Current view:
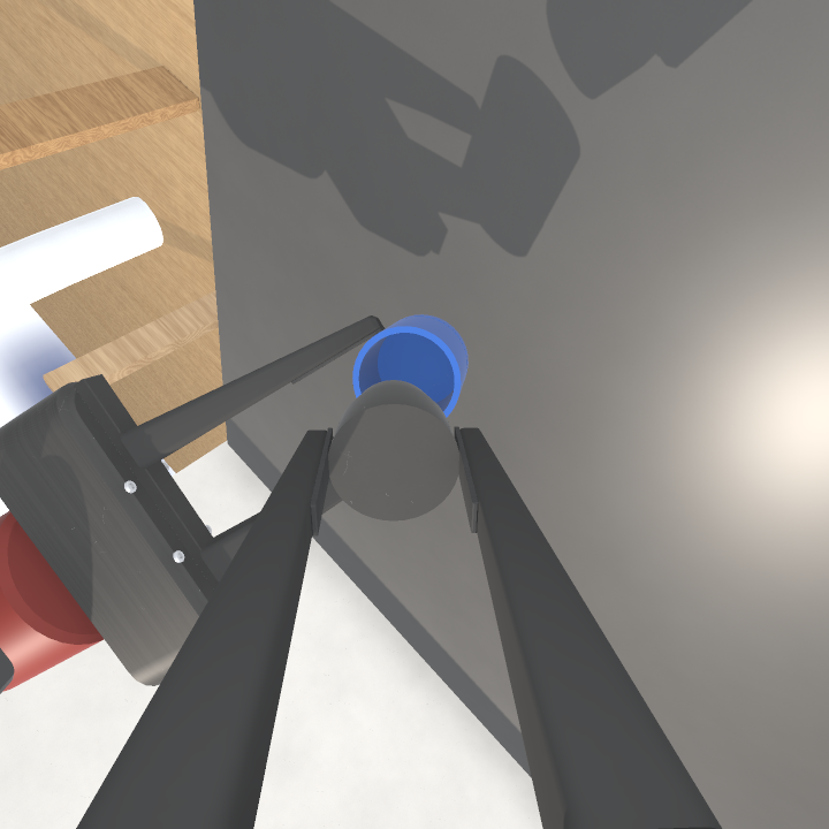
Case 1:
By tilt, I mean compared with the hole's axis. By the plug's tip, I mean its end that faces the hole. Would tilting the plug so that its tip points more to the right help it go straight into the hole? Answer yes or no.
yes

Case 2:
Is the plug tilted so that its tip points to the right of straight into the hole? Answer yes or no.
no

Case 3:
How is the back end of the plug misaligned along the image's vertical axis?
Tilted down

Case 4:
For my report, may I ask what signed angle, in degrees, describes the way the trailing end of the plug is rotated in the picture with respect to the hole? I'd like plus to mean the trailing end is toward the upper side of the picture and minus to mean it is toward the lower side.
-8°

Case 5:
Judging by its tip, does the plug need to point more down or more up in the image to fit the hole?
down

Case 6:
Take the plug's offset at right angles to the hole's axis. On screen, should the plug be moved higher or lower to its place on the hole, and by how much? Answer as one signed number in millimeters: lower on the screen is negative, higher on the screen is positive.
+7.4 mm
